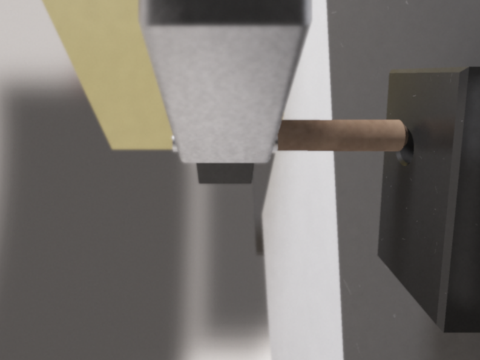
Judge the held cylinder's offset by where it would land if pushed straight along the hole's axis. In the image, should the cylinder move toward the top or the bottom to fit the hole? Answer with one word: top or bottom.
bottom
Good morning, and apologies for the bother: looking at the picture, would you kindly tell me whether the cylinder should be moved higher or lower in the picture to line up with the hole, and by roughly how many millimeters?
Lower, by 4.0 mm
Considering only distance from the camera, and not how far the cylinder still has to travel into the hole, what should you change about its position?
Move it farther from the camera
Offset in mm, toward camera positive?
4.2 mm
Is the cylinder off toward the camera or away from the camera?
toward the camera
